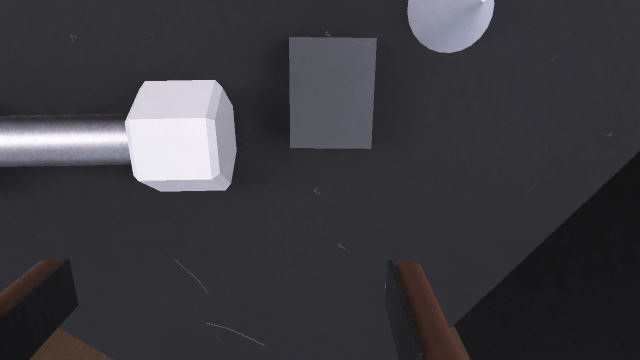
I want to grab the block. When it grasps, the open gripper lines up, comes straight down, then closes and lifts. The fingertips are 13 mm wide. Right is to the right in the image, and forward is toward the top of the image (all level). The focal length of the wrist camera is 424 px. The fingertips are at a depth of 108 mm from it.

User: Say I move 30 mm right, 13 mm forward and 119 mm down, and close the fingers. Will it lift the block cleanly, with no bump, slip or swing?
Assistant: Yes.

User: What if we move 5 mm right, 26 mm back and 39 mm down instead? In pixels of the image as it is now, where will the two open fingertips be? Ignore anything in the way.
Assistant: (162, 285) and (380, 286)

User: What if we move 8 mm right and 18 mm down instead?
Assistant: (133, 249) and (402, 250)
